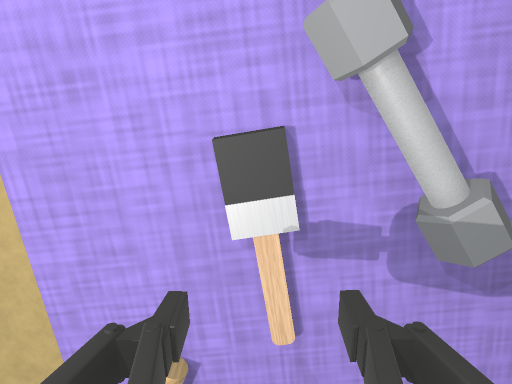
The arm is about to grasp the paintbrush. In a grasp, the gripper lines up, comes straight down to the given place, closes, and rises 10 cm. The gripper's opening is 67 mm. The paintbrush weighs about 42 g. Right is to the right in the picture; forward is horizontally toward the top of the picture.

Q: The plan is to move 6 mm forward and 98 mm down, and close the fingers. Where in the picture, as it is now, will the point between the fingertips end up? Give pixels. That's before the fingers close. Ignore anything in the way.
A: (263, 214)

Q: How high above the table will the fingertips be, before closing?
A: 5 mm

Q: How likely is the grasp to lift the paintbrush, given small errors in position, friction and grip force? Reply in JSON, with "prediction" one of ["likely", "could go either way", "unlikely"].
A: {"prediction": "likely"}
